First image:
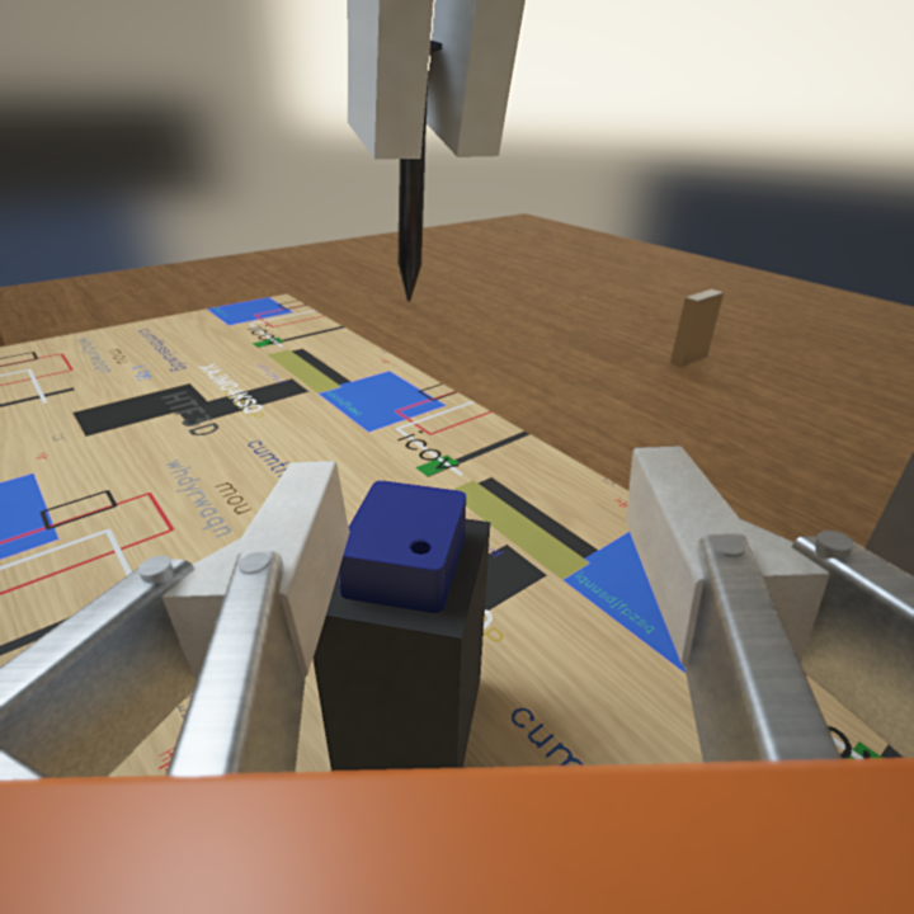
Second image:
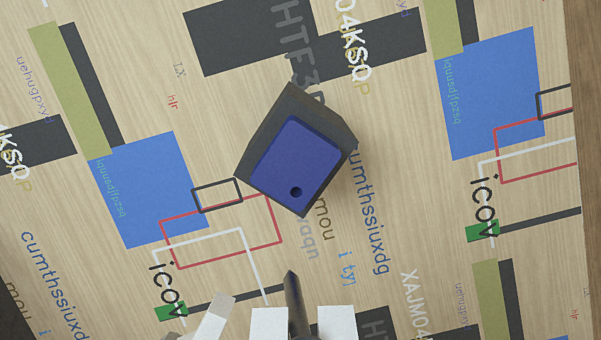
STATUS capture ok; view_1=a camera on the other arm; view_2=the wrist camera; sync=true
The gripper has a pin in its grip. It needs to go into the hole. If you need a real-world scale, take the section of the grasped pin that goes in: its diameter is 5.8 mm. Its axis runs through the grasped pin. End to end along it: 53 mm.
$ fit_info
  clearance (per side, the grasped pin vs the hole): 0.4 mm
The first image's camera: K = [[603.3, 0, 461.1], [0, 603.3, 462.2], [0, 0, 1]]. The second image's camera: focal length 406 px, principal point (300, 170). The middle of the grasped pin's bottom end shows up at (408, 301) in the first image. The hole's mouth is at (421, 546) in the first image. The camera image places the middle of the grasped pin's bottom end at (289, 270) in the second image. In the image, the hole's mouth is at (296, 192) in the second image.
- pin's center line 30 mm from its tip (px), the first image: (412, 164)
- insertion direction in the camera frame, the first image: [-0.02, 0.84, 0.54]
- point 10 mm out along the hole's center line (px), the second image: (296, 199)
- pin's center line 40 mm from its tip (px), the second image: (300, 331)
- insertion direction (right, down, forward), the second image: [-0.01, -0.29, 0.96]
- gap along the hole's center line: 80.9 mm
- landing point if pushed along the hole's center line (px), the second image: (291, 195)
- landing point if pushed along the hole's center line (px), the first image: (414, 551)

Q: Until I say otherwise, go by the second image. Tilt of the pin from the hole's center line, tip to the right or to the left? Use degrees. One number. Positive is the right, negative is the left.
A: -5

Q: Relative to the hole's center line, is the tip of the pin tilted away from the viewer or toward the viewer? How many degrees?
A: away, 6°

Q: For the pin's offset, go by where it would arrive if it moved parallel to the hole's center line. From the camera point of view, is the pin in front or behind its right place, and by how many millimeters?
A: Behind, 1.7 mm

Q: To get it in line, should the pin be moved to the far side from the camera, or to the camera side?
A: To the camera side, 1.7 mm.
